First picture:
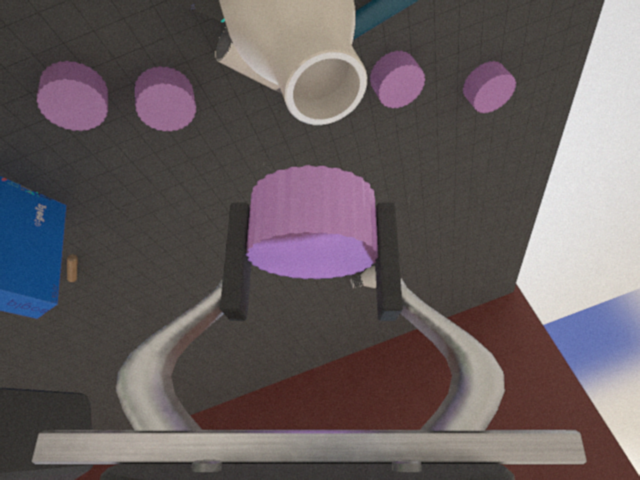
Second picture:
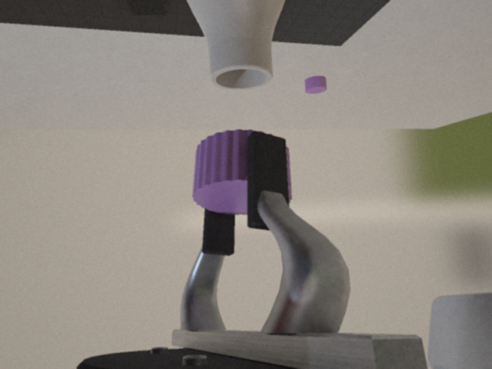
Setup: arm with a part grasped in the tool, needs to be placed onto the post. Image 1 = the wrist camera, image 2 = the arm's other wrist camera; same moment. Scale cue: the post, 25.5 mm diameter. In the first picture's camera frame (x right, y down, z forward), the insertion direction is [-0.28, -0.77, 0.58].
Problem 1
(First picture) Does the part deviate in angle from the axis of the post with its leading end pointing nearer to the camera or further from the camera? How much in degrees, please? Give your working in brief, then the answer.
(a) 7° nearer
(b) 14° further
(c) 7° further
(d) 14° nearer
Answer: Leading end at (313, 199)
10 mm back along its center line: (312, 233)
If it were straight, that would be at (323, 228)
The difference has a component of 2.8 px further from the camera
At about 2.3 px/mm, that's 2.8 / 2.3 = 1.2 mm
Its rear end leans asin(1.2 / 10) = 7° that way, so its leading end points nearer to the camera
So: a
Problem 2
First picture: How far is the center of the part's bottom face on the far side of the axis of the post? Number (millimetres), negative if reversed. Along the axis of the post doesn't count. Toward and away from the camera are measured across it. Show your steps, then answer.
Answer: The first picture: leading end at (313, 199), post at (326, 90)
The second picture: leading end at (242, 154), post at (241, 79)
Let g be the gap along the axis, d the offset away from the first picture's camera, and s the offset to the right in the first picture
s ≈ -15.3 mm
In the first picture it looks 22.6 mm out along the axis: 0.62 g + 0.78 d + 0.07 s = 22.6
In the second picture it looks 24.9 mm out along the axis: 0.93 g - 0.07 d + 0.35 s = 24.9
Solving: g = 32.9 mm, d = 4.2 mm
So: 4.2
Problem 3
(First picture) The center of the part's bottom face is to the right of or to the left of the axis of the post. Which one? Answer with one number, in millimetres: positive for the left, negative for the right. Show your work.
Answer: Leading end at (313, 199), post at (326, 90)
Gap along the axis ≈ 32.7 mm
Pushed straight on, it lands at (285, 121)
Its miss has a component of 50.6 px to the left
Scale that way ≈ 3.3 px/mm
Offset = 50.6 / 3.3 = 15.3 mm
So: 15.3
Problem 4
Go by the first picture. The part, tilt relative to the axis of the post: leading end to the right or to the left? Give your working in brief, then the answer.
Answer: Leading end at (313, 199)
10 mm back along its center line: (312, 233)
If it were straight, that would be at (323, 228)
The difference has a component of 12.8 px to the left
At about 3.94 px/mm, that's 12.8 / 3.94 = 3.2 mm
Its rear end leans asin(3.2 / 10) = 19° that way, so its leading end points to the right
So: right
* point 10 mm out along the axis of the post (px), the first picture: (336, 111)
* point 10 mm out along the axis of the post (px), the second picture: (243, 103)
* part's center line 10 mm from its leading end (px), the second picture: (242, 180)
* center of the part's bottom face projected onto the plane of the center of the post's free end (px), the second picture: (237, 63)
